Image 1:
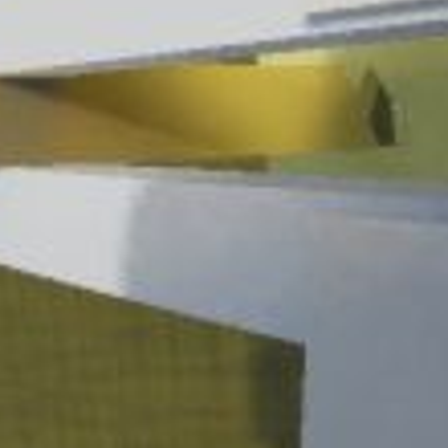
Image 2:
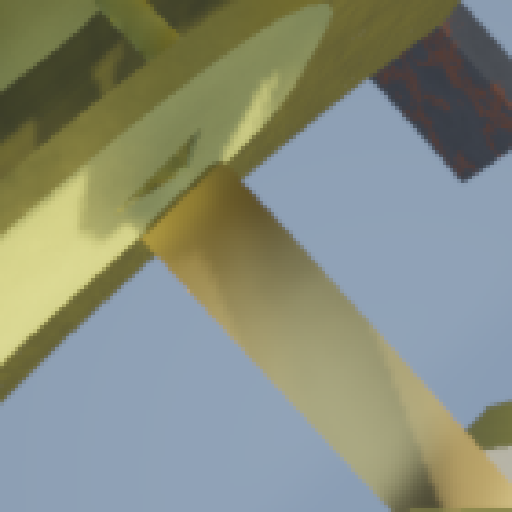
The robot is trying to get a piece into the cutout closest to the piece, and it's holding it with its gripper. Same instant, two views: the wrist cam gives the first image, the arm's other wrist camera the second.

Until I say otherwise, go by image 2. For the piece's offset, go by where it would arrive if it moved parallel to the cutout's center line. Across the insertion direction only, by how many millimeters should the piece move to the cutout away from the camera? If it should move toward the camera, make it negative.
-1.4 mm
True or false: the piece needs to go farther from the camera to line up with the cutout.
False
